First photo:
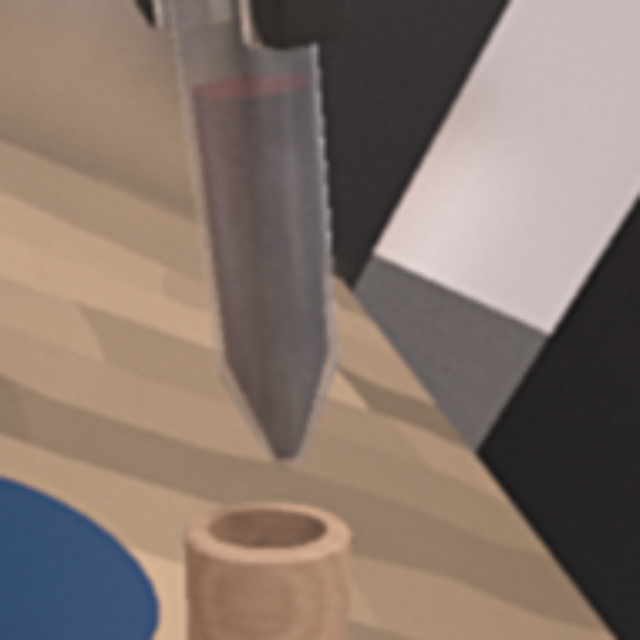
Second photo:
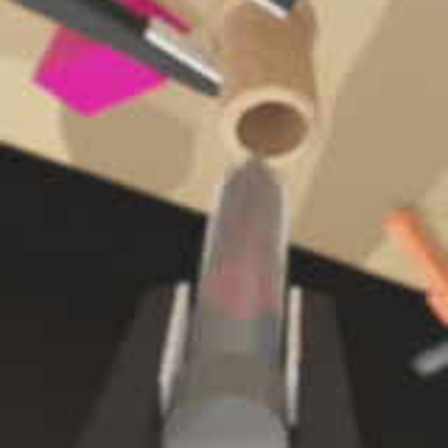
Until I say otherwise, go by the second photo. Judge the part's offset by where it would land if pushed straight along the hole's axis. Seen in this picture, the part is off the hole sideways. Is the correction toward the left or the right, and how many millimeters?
Toward the right, 2 mm

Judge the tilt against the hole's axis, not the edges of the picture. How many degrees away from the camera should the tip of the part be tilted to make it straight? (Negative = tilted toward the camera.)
-10°

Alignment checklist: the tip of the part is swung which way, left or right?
right
